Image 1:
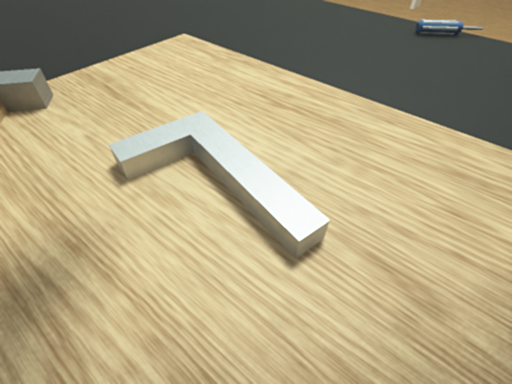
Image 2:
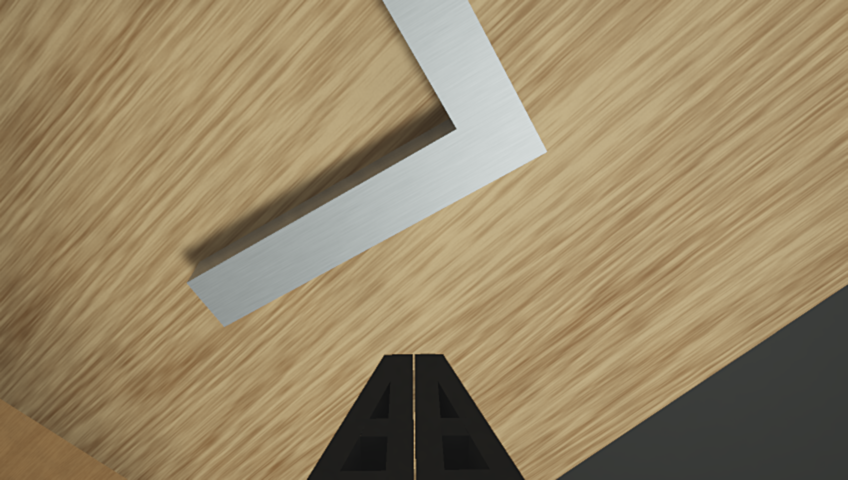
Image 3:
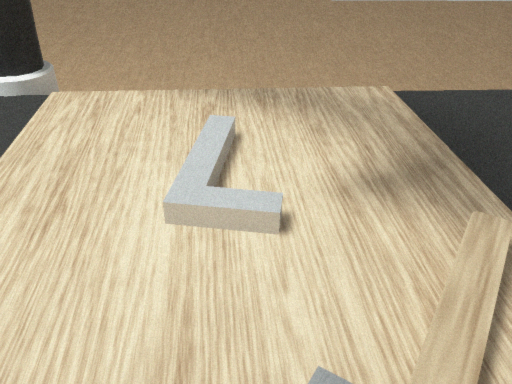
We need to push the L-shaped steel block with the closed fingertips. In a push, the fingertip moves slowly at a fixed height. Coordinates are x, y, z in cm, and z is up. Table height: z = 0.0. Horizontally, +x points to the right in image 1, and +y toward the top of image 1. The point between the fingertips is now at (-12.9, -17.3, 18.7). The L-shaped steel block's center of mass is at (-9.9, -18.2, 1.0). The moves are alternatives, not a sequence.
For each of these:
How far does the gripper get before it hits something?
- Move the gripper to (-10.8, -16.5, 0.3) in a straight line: About 16.9 cm
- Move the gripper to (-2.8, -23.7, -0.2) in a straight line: About 19.8 cm
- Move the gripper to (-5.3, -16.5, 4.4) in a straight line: All the way
